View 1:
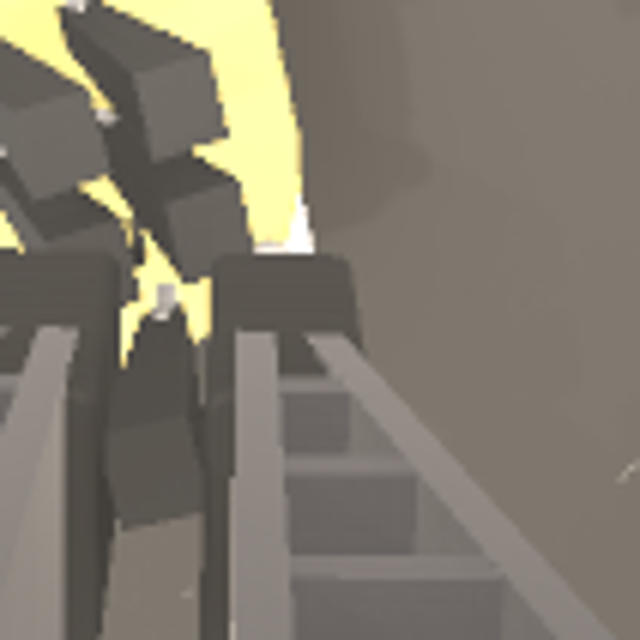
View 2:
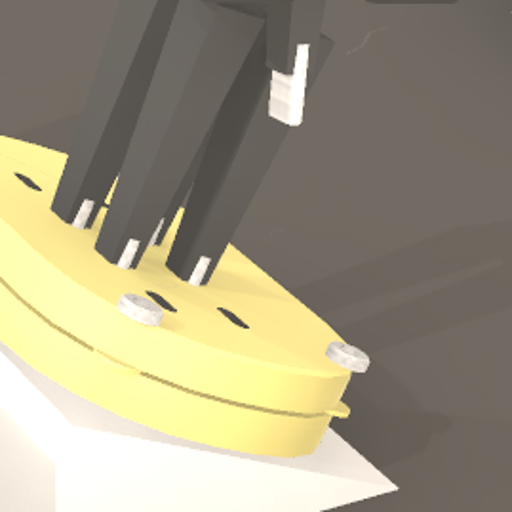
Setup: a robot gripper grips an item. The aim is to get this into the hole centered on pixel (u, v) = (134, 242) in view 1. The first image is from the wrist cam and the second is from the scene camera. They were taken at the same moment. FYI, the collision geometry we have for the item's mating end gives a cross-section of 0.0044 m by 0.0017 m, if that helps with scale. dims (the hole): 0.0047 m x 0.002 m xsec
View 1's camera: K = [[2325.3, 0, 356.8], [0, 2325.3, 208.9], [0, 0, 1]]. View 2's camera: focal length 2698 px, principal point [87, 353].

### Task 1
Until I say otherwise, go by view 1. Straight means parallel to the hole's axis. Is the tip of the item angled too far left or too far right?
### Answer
Too far right

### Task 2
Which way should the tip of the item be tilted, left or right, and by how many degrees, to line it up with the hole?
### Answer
Left, 18.9 degrees

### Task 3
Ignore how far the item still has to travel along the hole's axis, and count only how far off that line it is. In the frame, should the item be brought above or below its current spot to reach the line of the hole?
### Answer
Below

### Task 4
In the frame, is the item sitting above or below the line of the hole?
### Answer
Above

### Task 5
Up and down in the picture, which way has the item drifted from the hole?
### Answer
Up

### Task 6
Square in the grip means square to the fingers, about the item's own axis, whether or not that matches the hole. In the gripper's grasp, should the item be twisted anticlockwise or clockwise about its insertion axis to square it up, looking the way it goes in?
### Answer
Clockwise

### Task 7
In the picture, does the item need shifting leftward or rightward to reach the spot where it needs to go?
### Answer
It needs shifting rightward.
